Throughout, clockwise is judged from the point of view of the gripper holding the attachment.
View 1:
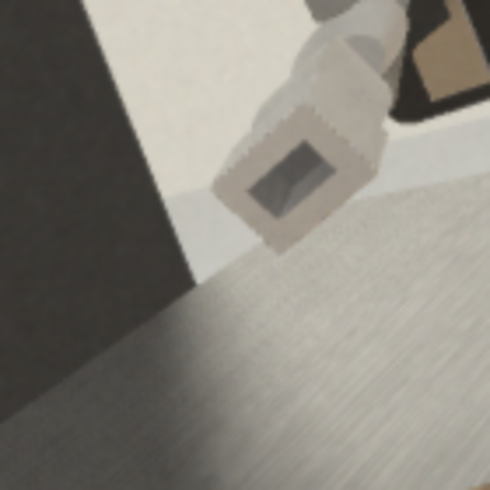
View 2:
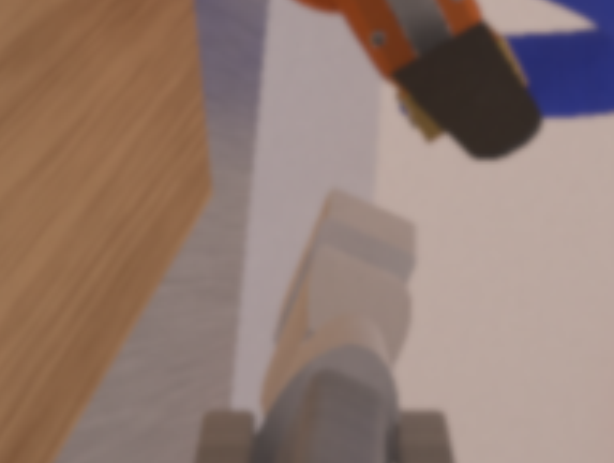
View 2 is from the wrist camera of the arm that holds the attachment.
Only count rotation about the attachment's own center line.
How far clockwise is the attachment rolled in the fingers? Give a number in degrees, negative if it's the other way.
23
